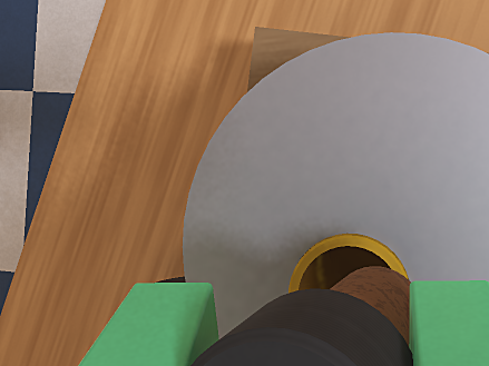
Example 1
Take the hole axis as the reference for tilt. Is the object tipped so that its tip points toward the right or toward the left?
Its tip points toward the right.
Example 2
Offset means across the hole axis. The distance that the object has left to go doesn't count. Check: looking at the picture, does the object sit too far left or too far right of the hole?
Too far right
